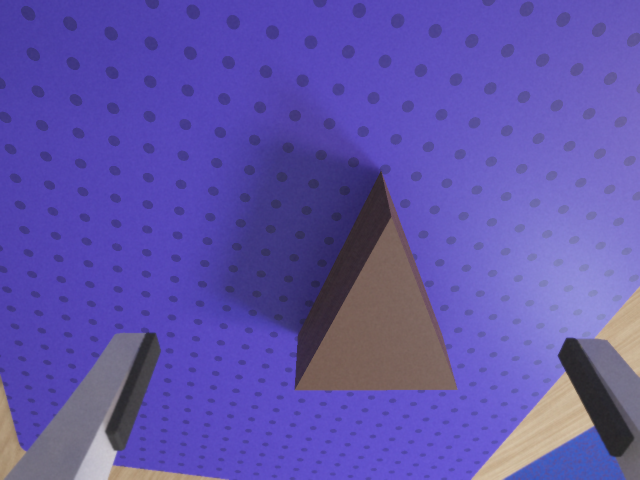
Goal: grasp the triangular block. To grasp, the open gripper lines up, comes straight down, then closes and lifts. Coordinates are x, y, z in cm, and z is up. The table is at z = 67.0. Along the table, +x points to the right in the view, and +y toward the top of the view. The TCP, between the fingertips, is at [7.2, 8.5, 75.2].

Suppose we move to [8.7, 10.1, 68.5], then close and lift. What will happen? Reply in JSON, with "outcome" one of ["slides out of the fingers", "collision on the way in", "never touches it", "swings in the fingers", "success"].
{"outcome": "never touches it"}

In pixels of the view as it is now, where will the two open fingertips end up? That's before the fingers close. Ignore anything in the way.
[251, 155] and [536, 159]

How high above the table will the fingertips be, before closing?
1.5 cm
